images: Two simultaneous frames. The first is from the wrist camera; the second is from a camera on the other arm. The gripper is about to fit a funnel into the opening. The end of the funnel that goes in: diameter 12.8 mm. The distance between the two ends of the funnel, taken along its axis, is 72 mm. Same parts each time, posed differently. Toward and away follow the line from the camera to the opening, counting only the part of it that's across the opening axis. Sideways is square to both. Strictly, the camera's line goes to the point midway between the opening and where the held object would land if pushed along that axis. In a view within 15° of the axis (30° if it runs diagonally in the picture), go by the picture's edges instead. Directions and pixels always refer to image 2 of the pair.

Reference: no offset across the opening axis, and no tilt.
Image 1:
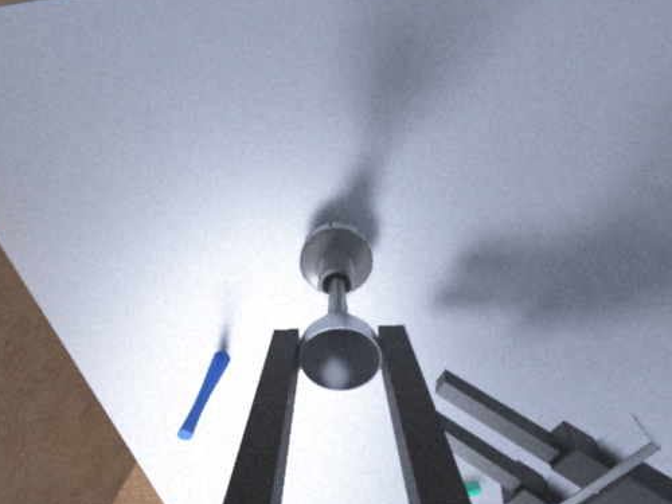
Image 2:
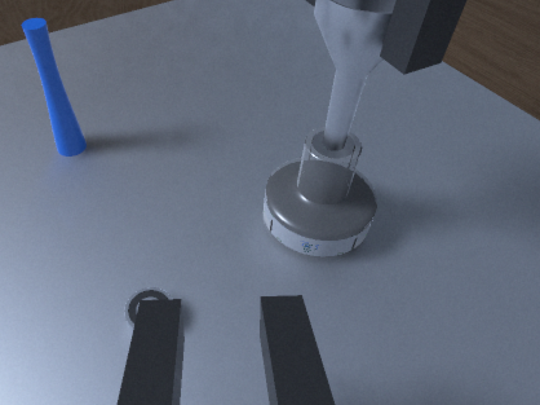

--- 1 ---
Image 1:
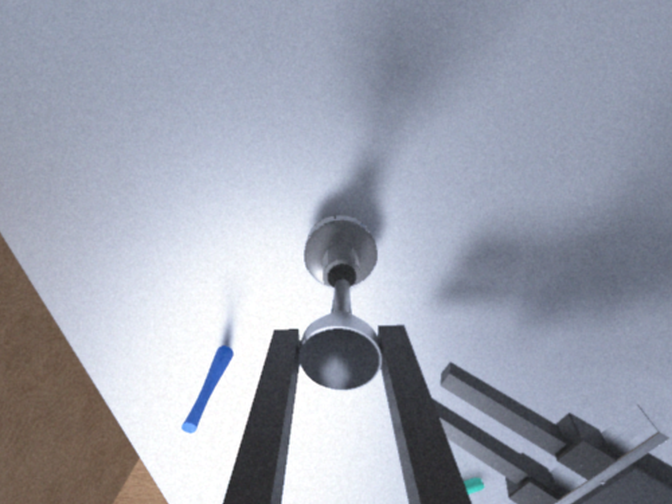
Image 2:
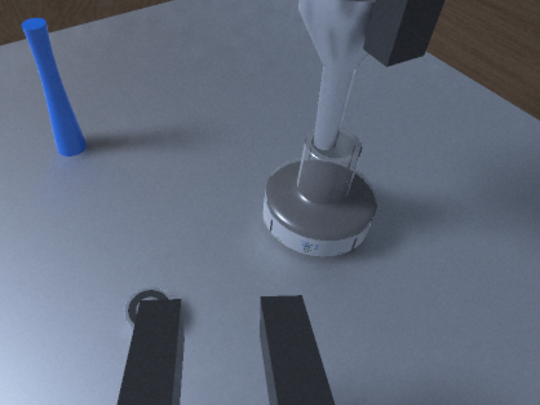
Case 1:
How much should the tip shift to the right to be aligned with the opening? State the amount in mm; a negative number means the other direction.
3.9
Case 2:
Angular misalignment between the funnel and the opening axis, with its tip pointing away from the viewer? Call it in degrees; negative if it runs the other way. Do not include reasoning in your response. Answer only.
-3
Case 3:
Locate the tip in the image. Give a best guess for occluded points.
(324, 143)

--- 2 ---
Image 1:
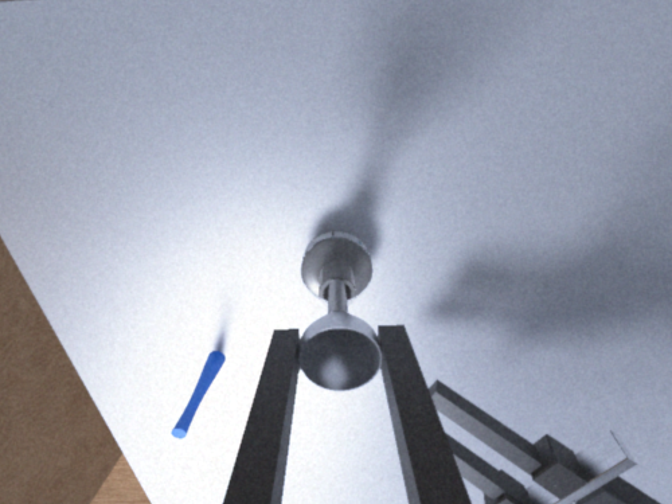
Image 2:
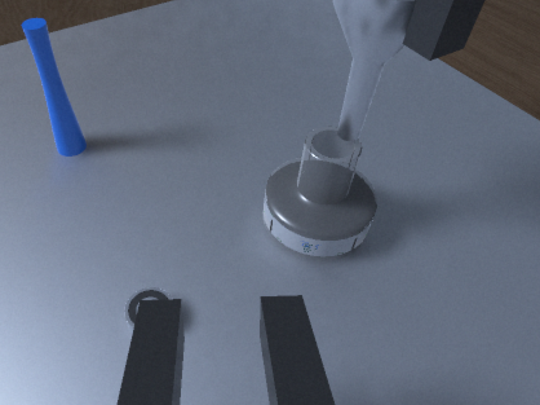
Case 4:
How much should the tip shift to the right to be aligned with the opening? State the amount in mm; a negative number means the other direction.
-5.4
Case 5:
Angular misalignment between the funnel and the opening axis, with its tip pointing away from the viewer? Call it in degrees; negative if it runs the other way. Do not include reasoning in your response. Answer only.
0
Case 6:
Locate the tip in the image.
(348, 134)

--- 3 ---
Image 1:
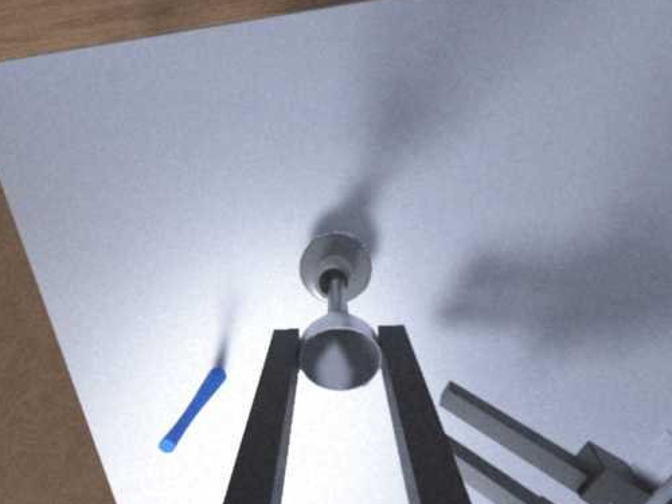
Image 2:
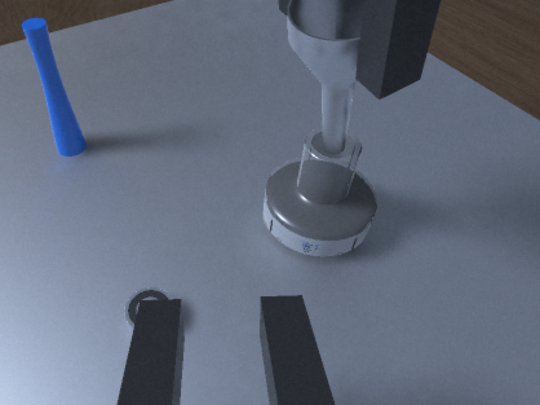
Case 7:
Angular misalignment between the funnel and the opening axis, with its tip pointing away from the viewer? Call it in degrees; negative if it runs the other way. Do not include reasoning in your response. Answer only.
10
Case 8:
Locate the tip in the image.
(333, 146)

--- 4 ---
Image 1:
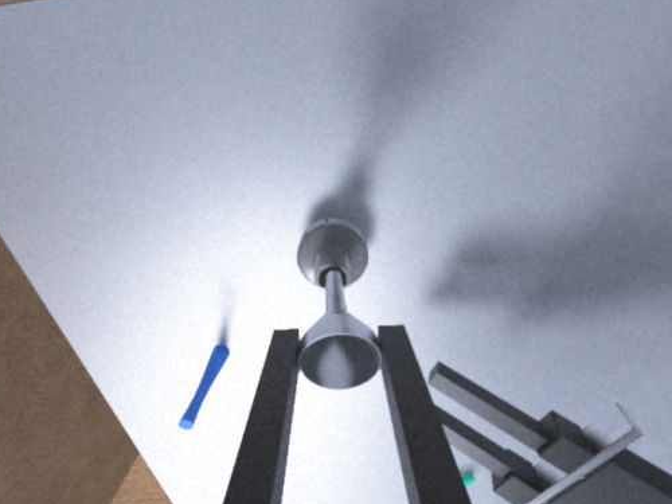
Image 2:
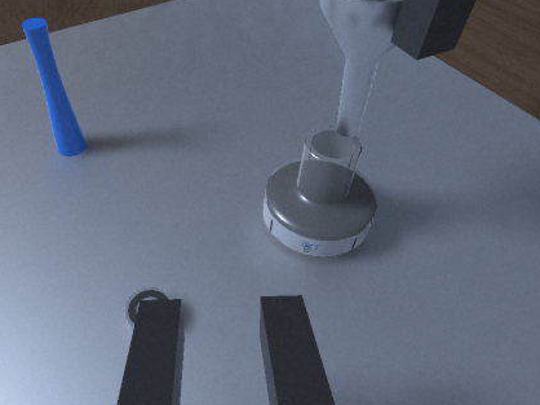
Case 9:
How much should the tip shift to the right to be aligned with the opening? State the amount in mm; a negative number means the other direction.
-4.6
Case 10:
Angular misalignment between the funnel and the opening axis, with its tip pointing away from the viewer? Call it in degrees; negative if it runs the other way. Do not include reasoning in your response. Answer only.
5
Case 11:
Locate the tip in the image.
(347, 129)

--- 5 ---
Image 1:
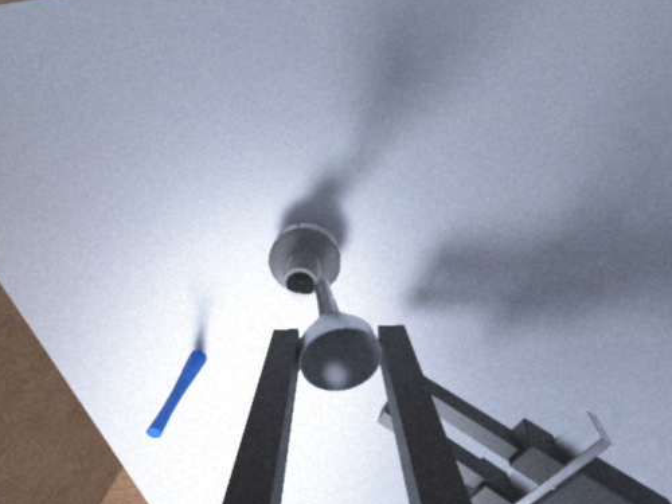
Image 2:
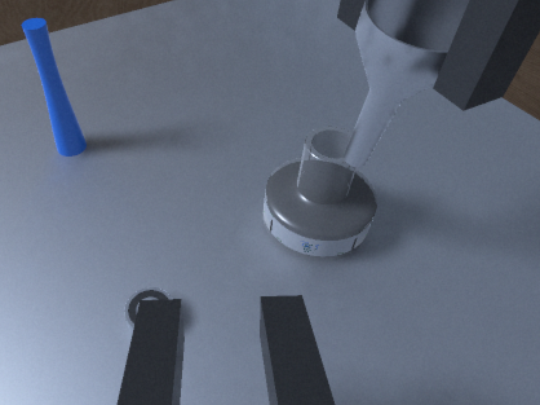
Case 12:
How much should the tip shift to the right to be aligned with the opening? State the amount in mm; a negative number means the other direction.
-11.1
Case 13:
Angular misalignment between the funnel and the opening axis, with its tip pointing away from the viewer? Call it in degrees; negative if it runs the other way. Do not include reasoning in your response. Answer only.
6
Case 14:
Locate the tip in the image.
(355, 158)
